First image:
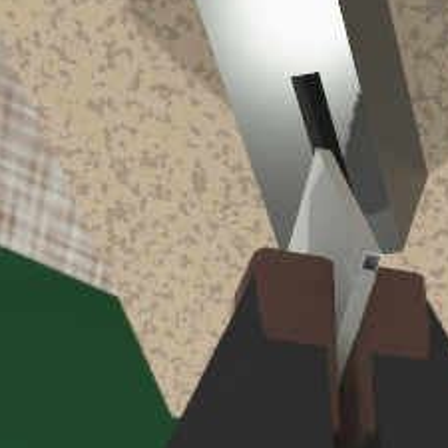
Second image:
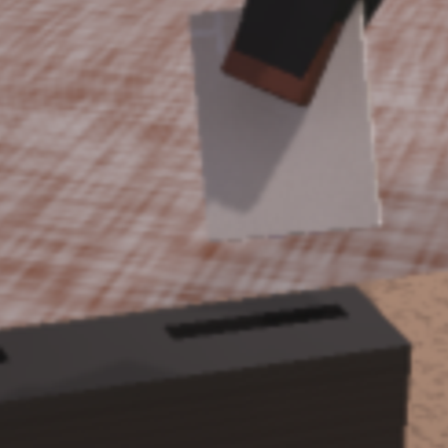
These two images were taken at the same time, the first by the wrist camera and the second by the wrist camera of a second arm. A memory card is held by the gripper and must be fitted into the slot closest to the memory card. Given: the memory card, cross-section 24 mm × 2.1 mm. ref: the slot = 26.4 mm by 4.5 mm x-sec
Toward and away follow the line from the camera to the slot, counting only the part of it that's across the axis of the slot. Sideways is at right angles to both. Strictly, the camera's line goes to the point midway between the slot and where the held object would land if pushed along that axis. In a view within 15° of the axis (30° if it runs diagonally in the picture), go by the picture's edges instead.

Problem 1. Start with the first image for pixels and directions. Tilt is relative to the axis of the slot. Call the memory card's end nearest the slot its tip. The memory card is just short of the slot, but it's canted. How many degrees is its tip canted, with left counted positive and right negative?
+19°
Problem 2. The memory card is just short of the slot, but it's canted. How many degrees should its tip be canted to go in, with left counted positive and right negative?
-19°
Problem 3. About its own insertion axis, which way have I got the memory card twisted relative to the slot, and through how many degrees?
Clockwise, through 31 degrees.
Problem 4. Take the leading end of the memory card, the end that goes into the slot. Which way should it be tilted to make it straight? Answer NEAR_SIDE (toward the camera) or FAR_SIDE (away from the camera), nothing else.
NEAR_SIDE
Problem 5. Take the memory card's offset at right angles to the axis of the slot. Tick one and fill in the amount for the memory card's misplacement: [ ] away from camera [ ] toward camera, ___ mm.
Away from camera, 4.5 mm
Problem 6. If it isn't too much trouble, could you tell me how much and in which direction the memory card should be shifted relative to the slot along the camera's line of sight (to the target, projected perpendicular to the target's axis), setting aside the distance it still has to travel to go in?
4.5 mm toward the camera
